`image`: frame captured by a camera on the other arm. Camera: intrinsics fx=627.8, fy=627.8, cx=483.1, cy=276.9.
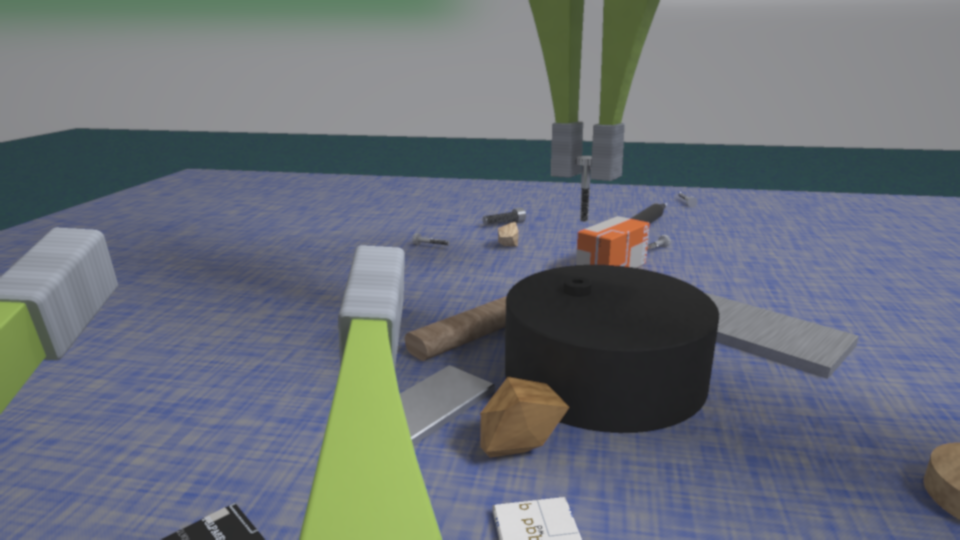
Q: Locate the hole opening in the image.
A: (577, 281)
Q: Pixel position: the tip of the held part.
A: (584, 220)
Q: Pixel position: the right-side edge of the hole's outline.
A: (583, 281)
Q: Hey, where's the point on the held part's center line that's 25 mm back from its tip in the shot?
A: (586, 165)
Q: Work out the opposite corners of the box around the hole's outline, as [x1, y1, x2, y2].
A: [571, 279, 583, 283]
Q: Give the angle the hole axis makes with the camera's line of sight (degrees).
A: 68 degrees
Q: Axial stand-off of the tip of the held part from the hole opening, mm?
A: 28.9 mm
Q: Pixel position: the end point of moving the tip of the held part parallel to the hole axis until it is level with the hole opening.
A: (580, 280)
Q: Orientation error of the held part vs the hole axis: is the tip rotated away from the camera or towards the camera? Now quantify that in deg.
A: towards, 3 degrees
